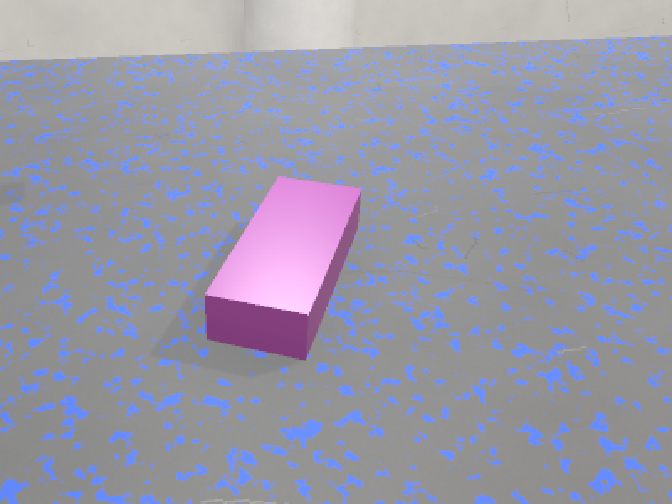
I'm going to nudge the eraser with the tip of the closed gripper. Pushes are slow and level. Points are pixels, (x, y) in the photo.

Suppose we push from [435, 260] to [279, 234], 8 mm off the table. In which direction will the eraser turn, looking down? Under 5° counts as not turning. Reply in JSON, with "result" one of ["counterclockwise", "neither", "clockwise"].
{"result": "counterclockwise"}

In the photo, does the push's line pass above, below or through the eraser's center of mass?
Above it

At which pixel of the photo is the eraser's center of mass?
[290, 257]

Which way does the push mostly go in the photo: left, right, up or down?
left
